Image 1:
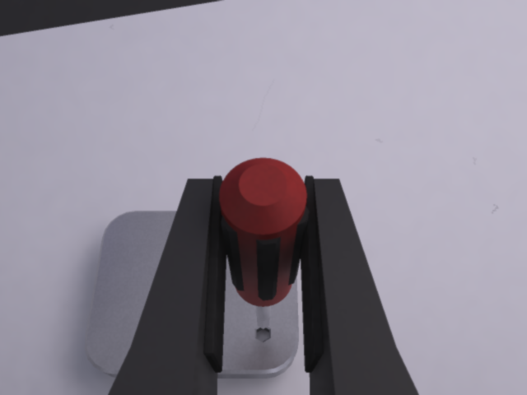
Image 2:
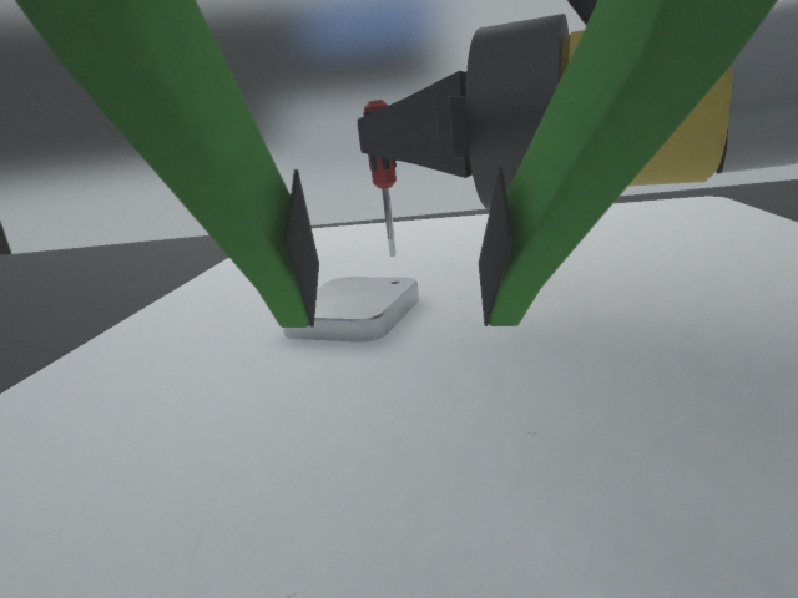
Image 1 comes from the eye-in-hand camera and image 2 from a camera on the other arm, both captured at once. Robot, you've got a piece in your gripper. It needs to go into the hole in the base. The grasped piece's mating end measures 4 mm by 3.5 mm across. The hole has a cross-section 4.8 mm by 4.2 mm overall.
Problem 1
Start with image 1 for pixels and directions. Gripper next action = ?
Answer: It's lined up and straight, so slide it straight in.
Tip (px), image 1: (263, 322)
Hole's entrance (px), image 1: (262, 333)
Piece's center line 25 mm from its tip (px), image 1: (263, 297)
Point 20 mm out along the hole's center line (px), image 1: (262, 317)
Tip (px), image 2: (392, 255)
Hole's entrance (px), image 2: (395, 282)
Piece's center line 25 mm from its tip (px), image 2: (387, 210)
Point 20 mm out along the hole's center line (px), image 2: (391, 247)
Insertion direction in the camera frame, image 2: [0.11, 0.94, 0.32]
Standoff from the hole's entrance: 15.4 mm
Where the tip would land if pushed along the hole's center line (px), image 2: (395, 282)
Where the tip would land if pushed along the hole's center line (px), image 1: (263, 334)
